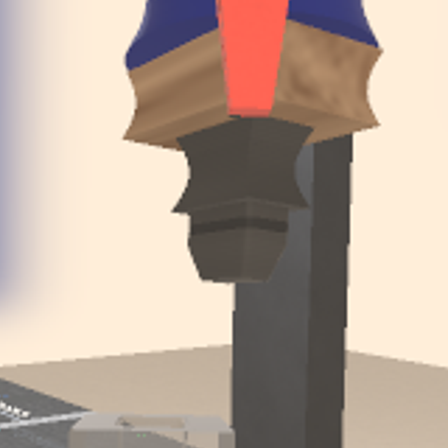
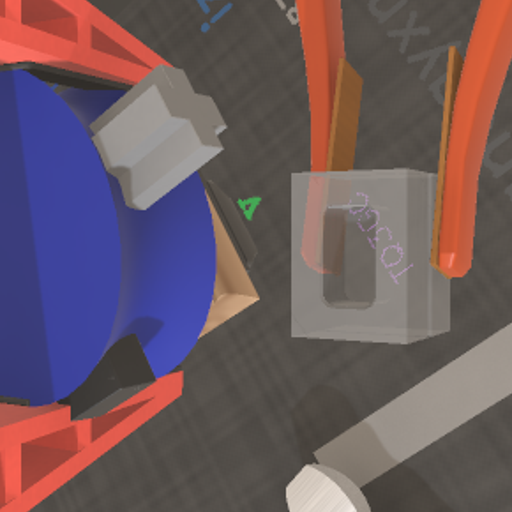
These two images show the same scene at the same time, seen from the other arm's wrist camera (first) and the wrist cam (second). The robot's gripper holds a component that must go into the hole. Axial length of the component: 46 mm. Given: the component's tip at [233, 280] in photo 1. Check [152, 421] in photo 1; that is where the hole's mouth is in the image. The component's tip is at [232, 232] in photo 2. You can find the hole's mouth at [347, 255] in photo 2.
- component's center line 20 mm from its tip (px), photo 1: [242, 130]
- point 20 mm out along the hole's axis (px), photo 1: [156, 272]
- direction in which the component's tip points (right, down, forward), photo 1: [-0.07, 0.99, -0.08]
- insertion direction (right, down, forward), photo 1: [-0.02, 1.00, -0.08]
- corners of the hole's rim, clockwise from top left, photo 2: [321, 205], [373, 204], [373, 307], [321, 305]
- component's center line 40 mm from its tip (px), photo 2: [38, 232]
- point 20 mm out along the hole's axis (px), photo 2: [291, 258]
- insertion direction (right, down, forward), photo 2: [0.52, 0.00, 0.86]
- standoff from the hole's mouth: 18.8 mm
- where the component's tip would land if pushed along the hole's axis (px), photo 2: [289, 232]
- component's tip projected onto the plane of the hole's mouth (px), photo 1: [231, 425]
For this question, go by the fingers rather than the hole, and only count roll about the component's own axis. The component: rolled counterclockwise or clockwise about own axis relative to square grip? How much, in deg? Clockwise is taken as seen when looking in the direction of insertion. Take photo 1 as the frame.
counterclockwise, 31°
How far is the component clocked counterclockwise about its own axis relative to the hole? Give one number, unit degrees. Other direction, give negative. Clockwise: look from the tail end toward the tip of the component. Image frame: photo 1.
31
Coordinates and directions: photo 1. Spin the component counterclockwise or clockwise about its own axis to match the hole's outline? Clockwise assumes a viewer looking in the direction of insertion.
clockwise
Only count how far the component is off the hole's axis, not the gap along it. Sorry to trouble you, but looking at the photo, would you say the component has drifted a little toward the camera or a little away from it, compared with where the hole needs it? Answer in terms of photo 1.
toward
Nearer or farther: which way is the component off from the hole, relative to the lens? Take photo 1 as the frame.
Nearer
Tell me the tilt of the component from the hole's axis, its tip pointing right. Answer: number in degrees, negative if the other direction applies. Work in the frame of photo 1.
-2
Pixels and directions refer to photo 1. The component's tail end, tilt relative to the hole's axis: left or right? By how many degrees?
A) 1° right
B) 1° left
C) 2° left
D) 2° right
D
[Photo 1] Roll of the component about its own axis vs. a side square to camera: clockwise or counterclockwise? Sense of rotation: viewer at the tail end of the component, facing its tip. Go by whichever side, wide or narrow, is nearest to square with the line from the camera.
counterclockwise
